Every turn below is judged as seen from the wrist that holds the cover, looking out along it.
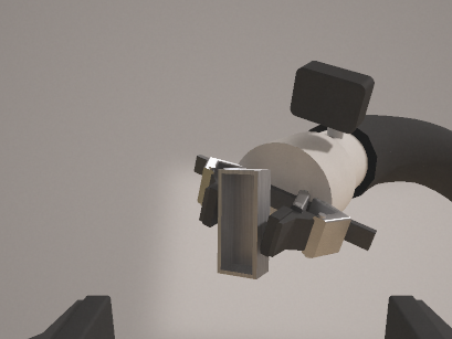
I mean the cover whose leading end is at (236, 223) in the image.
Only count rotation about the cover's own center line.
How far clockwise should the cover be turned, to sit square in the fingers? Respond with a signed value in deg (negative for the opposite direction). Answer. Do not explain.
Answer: -19

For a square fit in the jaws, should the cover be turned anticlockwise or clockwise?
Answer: Anticlockwise
